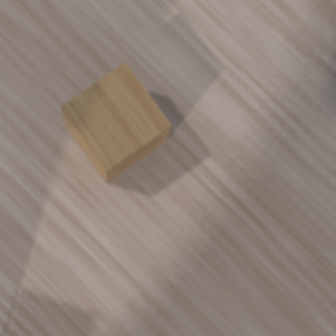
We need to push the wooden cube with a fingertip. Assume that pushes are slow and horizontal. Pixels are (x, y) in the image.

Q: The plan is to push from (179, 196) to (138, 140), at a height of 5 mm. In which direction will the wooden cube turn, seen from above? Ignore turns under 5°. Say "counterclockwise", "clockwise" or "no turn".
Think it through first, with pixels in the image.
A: In the image, it goes mostly up.
The center of mass is at (115, 125). Projected to the push's height, it's at (115, 130).
The push's line passes right of the center of mass.
Pushing up, right of the center of mass, turns it counterclockwise.
Answer: counterclockwise
